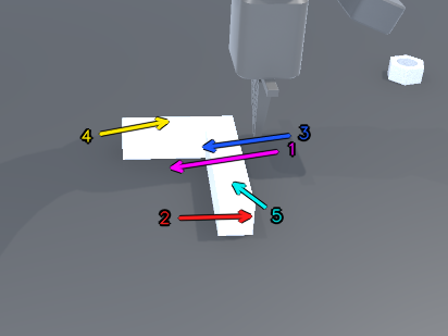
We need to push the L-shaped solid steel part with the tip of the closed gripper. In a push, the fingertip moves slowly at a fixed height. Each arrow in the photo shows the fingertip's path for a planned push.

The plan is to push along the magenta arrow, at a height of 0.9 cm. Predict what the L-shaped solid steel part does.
It slides along with almost no turn.
